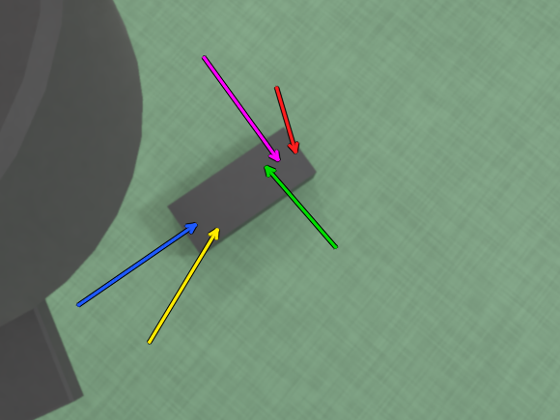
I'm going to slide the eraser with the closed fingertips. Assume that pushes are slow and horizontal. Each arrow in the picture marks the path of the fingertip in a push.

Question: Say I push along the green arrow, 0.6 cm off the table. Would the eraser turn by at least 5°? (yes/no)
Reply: yes
